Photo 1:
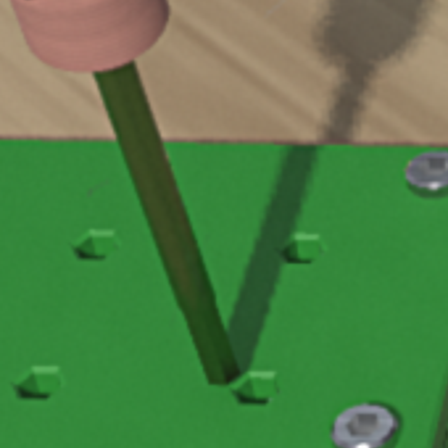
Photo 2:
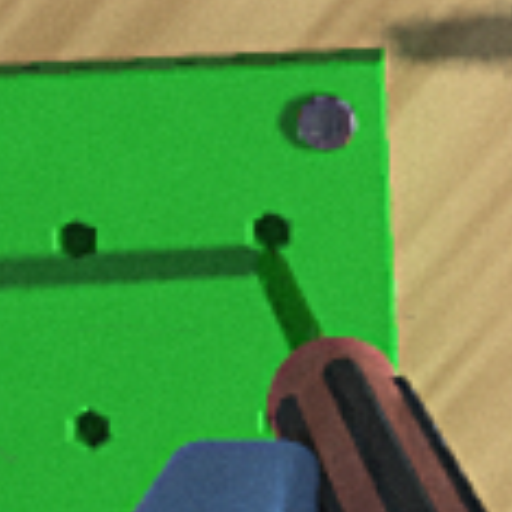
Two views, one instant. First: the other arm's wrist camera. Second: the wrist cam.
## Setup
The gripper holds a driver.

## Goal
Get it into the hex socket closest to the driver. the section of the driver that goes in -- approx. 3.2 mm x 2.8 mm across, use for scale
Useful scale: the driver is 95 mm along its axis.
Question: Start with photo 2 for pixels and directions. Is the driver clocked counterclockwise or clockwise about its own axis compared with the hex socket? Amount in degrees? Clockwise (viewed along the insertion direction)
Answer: Clockwise, 2°

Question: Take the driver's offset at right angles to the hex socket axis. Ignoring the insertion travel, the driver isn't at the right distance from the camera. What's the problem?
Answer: It's too far from the camera.

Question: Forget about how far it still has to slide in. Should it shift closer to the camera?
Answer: Yes

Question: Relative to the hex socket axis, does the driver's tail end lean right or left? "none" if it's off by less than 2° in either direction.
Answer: Right

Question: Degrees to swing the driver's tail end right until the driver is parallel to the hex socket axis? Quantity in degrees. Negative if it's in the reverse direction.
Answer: -10

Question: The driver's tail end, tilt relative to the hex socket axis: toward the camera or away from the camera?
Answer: Toward

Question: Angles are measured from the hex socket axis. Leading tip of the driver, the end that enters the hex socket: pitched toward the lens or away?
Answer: Away
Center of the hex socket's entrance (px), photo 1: x=256, y=387
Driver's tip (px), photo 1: x=222, y=373
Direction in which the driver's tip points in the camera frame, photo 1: [0.02, 0.60, 0.80]
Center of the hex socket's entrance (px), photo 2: x=269, y=232
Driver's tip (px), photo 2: x=269, y=263
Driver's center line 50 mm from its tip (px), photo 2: x=350, y=435
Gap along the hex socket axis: 1.5 mm
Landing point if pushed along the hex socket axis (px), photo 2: x=270, y=259
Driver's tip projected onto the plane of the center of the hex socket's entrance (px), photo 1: x=225, y=386

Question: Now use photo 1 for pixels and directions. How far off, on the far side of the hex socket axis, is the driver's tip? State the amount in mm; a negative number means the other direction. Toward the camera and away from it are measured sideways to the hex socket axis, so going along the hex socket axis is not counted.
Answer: +1.0
